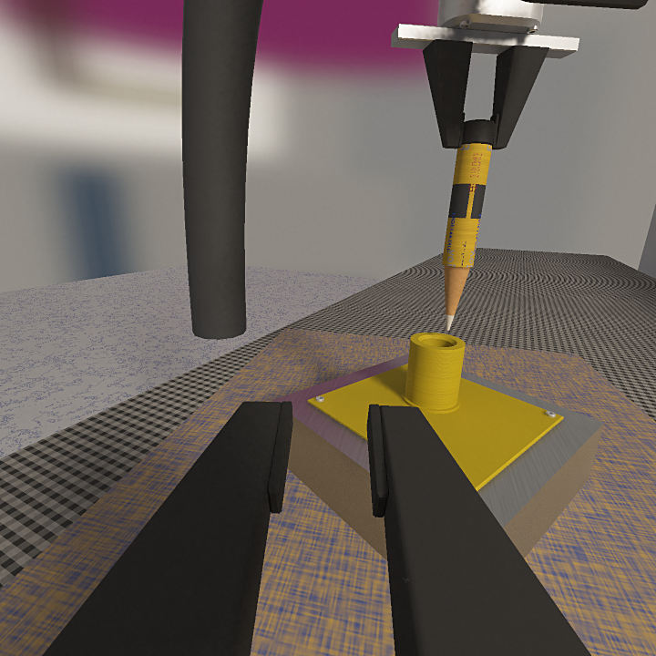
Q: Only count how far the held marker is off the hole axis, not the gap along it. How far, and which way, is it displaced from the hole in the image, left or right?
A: 5.2 mm right
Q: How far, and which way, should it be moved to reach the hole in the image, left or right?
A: 5.2 mm left
